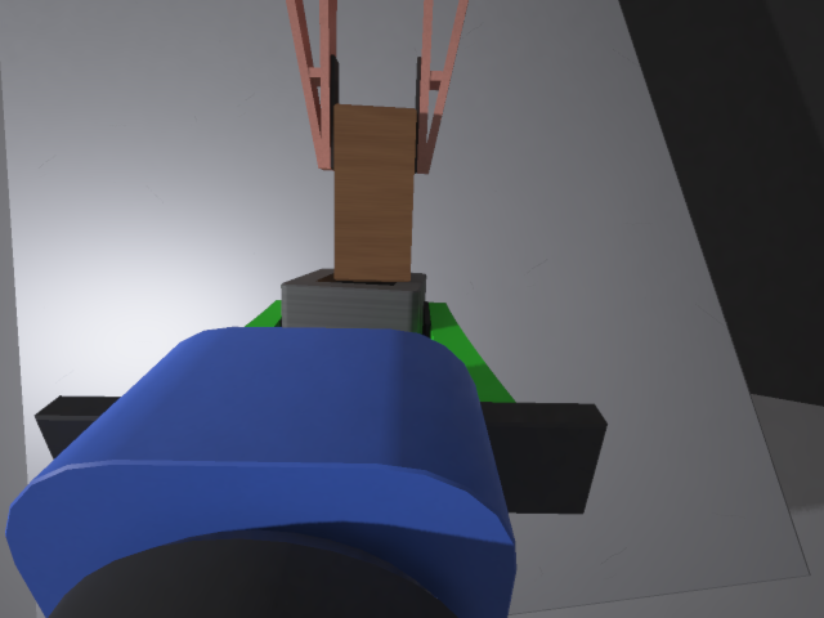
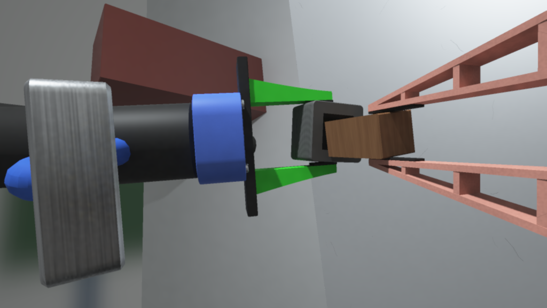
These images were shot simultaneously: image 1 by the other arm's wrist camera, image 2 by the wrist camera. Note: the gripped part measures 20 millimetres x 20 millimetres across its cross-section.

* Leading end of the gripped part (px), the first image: [372, 276]
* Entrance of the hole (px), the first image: [362, 277]
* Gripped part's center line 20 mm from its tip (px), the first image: [374, 205]
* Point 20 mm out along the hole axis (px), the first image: [363, 205]
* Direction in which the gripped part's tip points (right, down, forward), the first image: [-0.03, 0.98, 0.18]
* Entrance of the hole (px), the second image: [338, 132]
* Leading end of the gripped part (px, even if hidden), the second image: [340, 137]
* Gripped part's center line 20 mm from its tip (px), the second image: [363, 135]
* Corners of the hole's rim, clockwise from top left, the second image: [323, 113], [353, 115], [352, 151], [321, 149]
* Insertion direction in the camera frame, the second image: [-0.36, -0.02, 0.93]
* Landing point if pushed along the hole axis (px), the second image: [340, 137]
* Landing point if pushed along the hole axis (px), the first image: [372, 277]

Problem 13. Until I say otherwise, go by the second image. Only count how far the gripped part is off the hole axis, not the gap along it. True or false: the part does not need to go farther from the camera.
True

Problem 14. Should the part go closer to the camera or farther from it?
Closer

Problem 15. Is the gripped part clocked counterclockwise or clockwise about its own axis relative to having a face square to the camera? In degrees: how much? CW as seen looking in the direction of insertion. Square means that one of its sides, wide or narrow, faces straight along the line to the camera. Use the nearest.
Counterclockwise, 4 degrees

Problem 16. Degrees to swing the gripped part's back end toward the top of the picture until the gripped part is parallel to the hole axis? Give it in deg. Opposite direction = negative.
0

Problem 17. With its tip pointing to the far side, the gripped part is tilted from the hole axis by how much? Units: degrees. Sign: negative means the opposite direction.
-1

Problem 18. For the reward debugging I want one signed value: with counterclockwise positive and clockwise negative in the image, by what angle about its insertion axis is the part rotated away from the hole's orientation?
11°

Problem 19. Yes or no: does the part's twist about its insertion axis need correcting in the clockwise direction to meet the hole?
Yes

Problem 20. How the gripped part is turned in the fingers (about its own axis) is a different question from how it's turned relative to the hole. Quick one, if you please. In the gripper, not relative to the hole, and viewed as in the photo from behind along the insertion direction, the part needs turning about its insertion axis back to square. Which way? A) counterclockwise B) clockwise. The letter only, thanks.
B

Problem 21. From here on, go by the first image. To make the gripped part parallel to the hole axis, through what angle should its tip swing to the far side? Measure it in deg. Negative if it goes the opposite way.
+1
